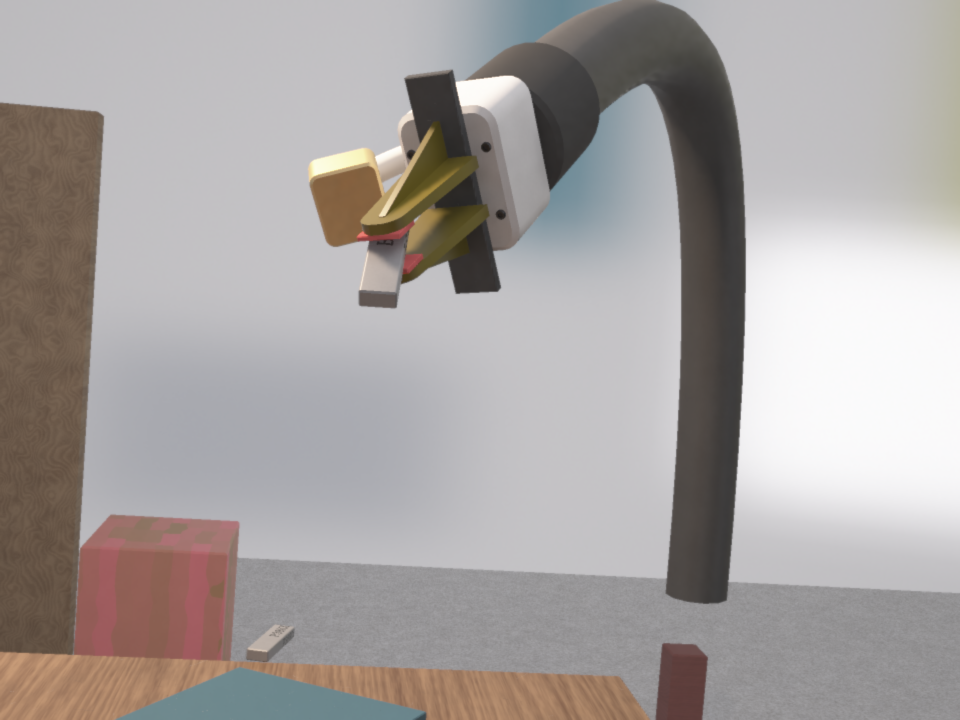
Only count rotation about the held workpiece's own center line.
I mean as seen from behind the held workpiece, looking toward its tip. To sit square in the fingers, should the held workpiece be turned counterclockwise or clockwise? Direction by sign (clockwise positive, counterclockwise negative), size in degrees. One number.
+16

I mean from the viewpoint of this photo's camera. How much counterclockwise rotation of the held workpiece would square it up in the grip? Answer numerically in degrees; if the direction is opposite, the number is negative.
+16

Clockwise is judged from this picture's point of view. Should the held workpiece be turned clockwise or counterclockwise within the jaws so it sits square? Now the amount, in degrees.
Counterclockwise, 16°
